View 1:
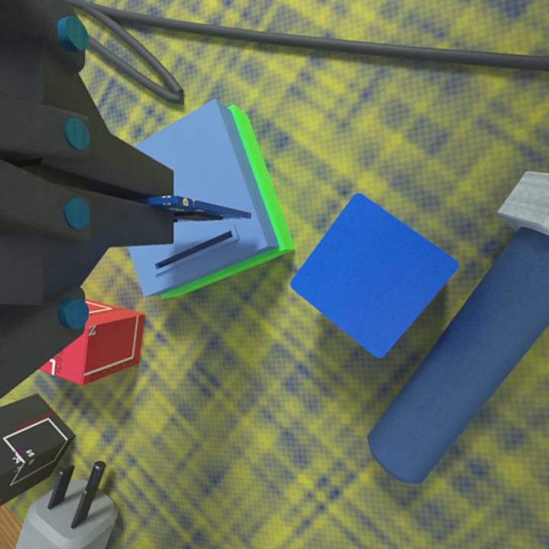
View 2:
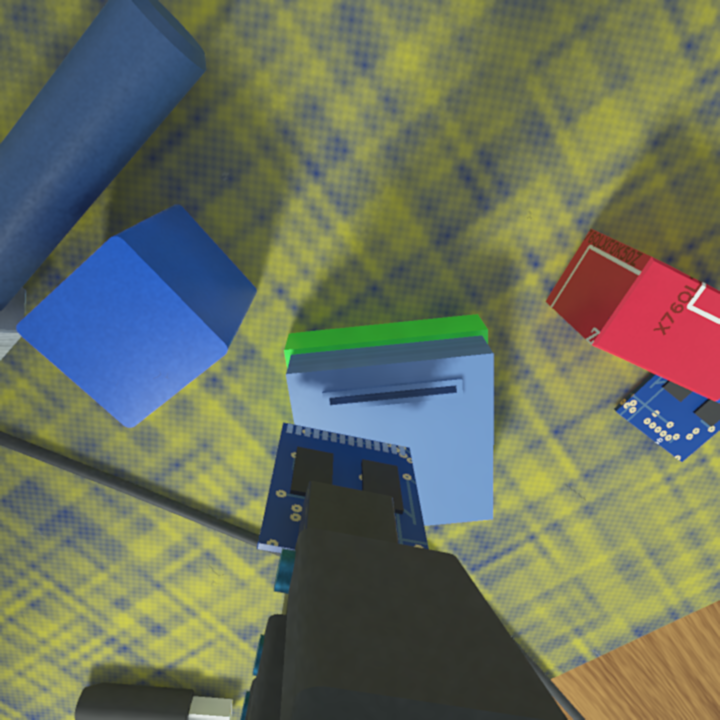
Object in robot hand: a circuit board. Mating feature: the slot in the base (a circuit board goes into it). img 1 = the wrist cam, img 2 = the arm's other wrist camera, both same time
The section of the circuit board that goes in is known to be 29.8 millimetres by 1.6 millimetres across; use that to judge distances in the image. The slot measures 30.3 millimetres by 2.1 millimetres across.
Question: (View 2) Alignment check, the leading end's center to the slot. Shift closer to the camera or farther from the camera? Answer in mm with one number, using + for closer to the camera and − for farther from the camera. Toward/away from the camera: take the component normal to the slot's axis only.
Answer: 6
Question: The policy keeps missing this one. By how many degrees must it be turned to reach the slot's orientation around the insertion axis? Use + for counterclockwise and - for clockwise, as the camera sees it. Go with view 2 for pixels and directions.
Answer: 20°
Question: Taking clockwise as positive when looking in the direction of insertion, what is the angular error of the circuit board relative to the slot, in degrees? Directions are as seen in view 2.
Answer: 20°
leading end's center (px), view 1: (205, 218)
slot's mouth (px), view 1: (192, 250)
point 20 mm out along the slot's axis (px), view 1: (153, 250)
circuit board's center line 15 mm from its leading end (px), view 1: (176, 213)
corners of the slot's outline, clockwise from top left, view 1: (154, 264), (230, 230), (233, 236), (156, 269)
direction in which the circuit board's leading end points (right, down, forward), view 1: [0.34, -0.05, 0.94]
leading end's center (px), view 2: (346, 437)
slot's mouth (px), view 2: (392, 395)
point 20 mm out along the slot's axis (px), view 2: (400, 442)
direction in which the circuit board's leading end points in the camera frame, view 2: [-0.02, -0.42, 0.91]
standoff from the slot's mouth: 7 mm
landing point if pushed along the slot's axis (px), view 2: (346, 421)
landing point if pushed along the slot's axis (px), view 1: (216, 219)
